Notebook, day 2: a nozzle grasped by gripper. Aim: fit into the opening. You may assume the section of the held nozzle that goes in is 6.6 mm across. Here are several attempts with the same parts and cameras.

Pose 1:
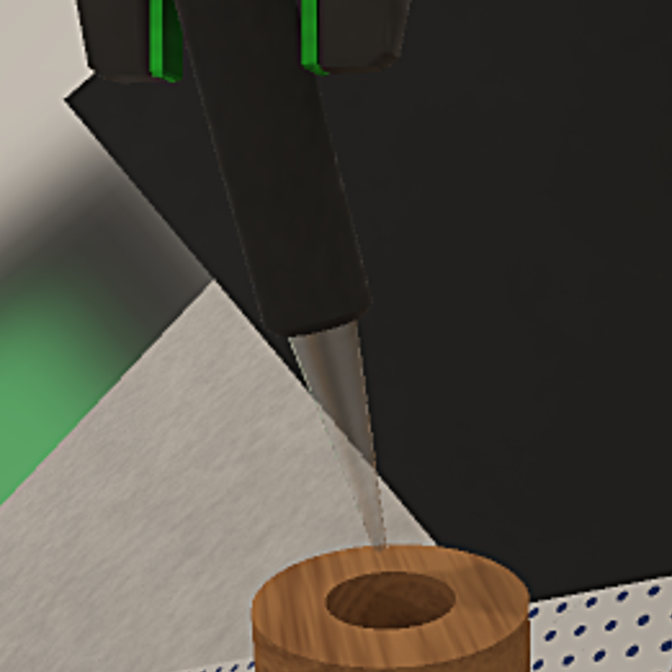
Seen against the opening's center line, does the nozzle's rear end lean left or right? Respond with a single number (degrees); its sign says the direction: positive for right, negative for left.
-12

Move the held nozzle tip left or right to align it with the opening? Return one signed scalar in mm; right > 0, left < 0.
1

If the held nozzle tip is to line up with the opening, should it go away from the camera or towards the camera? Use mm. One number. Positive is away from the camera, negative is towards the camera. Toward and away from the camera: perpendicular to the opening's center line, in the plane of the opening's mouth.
-6

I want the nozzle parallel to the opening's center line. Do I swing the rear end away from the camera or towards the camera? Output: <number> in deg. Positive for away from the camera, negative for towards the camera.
-2
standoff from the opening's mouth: 3 mm

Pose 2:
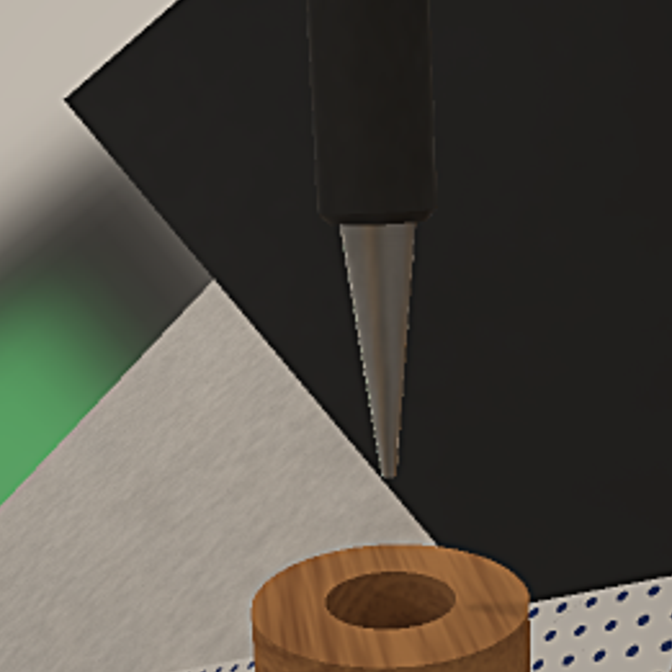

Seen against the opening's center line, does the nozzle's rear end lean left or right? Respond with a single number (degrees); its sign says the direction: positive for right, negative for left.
-1

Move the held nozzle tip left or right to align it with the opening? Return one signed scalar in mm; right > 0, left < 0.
0

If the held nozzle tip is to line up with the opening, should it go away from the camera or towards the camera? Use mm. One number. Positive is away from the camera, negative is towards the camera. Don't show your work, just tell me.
0

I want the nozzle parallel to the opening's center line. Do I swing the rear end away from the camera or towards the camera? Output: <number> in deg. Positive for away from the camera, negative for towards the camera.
-5
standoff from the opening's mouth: 12 mm

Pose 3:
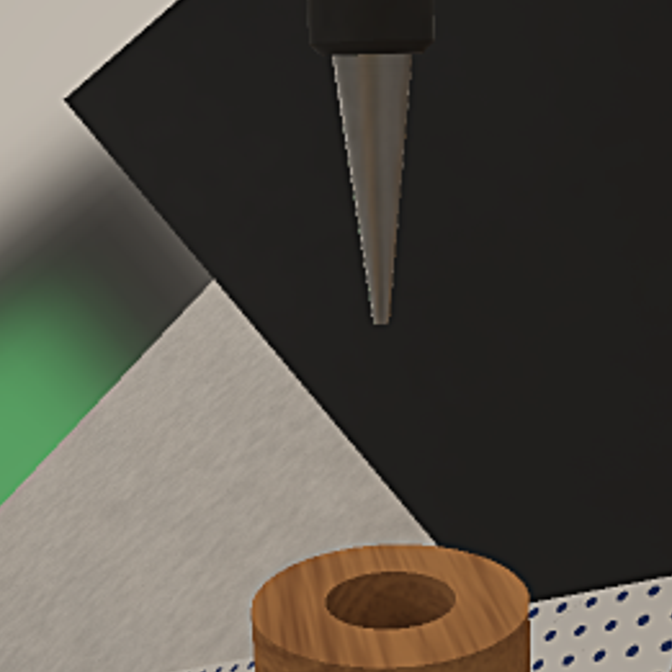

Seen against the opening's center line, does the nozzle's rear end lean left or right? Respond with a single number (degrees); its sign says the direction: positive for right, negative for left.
0

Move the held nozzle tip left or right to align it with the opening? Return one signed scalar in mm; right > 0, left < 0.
0

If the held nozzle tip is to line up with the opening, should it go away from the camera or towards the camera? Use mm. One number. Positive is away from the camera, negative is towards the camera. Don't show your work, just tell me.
0

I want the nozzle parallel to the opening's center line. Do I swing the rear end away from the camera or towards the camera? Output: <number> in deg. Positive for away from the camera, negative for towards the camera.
0
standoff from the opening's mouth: 26 mm

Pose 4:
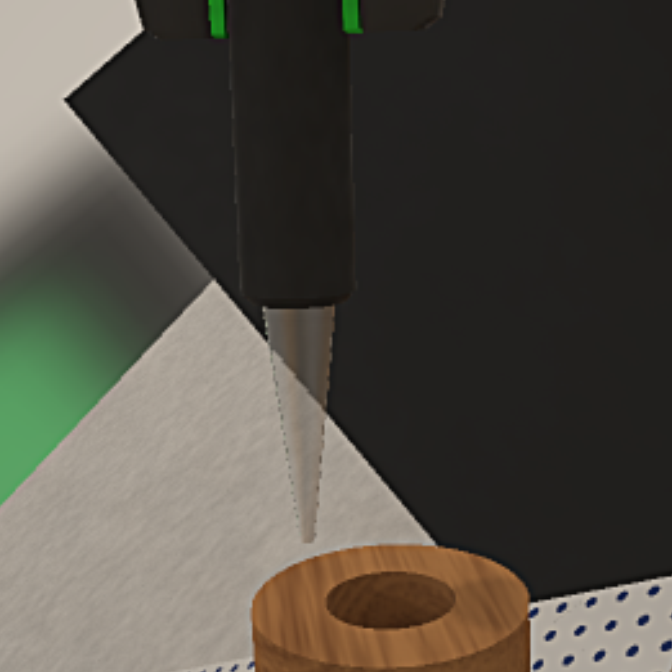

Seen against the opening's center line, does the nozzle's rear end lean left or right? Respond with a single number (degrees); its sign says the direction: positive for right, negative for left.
1

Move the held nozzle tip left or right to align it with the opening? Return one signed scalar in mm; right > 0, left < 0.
7

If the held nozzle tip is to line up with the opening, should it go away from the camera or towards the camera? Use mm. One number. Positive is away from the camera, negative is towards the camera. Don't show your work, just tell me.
-3

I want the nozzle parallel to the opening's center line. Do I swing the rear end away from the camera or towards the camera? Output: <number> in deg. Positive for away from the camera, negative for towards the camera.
-3
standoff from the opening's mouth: 5 mm

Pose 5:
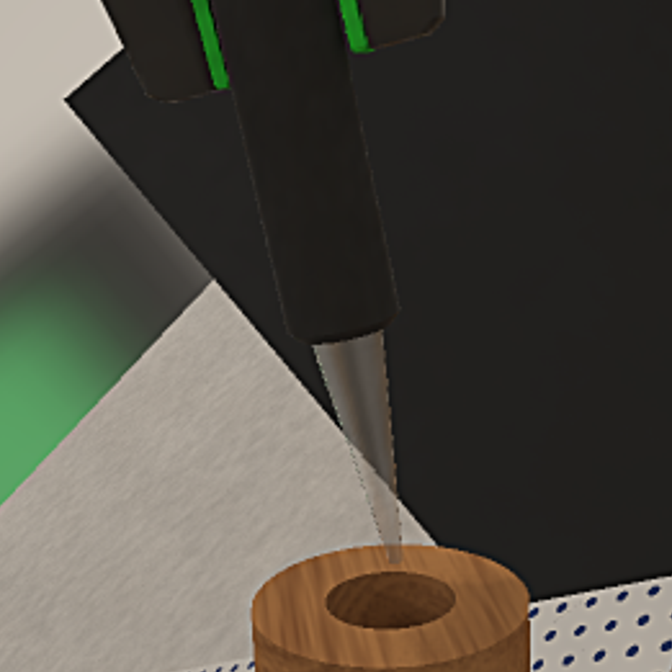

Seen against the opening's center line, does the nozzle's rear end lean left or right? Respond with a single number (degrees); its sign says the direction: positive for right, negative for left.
-10

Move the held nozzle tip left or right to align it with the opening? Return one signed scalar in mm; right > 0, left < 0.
-1

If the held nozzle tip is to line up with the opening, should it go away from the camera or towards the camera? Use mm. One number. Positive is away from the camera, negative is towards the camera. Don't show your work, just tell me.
-3

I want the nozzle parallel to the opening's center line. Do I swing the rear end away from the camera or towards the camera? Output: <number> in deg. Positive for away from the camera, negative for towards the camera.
-1
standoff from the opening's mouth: 2 mm

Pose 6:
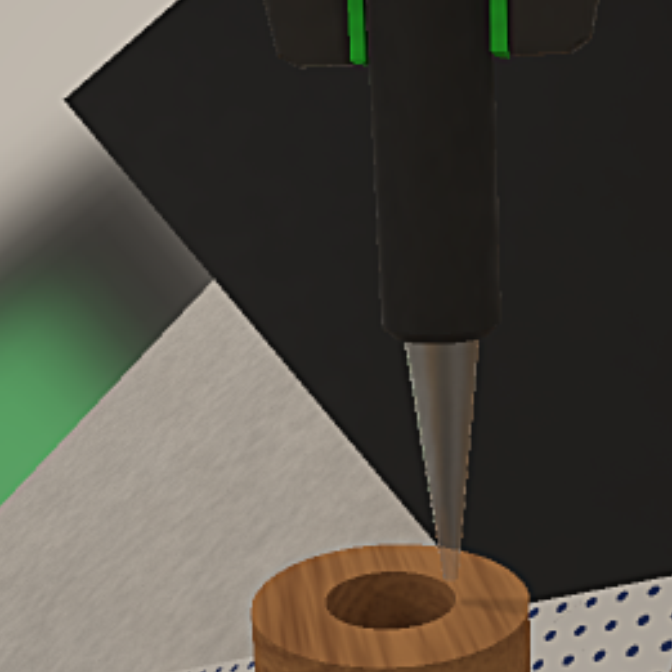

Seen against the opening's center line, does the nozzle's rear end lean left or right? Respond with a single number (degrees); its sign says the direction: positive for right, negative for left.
-1

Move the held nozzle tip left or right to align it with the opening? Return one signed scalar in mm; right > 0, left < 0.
-6

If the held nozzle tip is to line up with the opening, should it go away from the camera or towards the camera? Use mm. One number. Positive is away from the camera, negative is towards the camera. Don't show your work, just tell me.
1

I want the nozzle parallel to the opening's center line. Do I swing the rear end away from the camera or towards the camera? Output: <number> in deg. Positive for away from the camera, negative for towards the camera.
-2
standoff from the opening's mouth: 2 mm
